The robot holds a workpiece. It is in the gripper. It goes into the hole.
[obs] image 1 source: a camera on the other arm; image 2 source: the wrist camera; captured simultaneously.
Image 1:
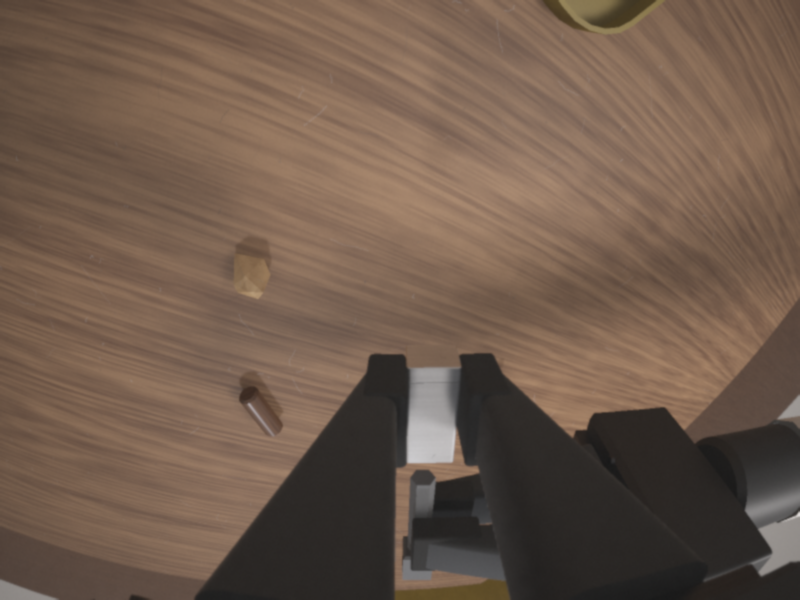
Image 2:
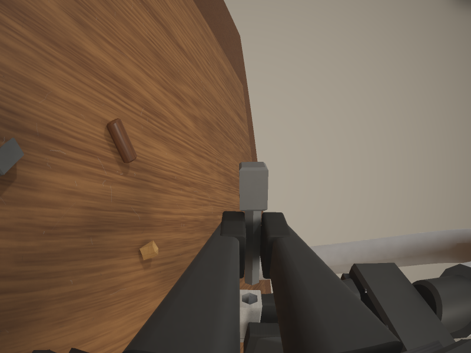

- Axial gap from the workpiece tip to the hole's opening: 11.7 mm
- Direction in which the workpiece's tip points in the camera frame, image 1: [0.01, -0.91, -0.41]
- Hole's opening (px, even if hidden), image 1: (428, 448)
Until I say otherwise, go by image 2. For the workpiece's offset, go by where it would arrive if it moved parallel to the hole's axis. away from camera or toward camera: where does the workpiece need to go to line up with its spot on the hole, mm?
toward camera, 1.3 mm
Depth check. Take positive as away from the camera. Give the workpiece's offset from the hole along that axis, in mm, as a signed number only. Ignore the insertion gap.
+1.3
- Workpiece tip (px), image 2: (251, 280)
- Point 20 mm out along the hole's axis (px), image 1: (426, 494)
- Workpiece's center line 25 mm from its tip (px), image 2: (252, 237)
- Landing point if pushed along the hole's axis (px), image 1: (424, 449)
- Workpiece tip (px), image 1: (423, 477)
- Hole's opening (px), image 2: (249, 298)
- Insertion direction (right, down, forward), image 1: [0.00, -0.93, -0.37]
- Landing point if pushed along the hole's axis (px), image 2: (250, 296)
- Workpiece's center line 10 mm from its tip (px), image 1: (421, 497)
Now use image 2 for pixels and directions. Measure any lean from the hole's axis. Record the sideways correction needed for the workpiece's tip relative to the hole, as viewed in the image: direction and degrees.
Left, 2.7°
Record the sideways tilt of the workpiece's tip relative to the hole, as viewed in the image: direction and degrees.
Right, 2.7°
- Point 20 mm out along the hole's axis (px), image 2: (252, 268)
